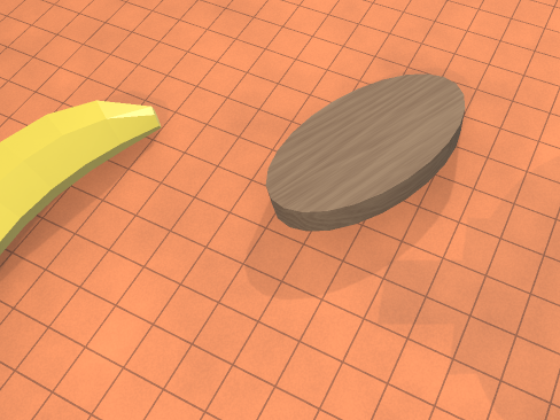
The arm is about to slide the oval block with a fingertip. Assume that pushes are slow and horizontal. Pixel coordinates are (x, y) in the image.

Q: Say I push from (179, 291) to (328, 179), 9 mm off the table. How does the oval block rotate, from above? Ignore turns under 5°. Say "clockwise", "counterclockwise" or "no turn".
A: no turn
